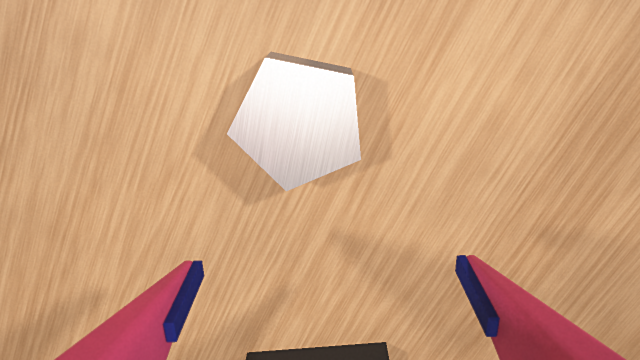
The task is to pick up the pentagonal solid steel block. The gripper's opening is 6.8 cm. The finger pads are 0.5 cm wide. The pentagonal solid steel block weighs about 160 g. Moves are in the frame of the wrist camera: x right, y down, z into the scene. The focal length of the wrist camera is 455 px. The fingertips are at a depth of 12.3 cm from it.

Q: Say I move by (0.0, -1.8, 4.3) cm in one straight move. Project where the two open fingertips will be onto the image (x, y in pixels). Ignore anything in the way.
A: (234, 196) and (420, 192)

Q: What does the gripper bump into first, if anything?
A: Nothing
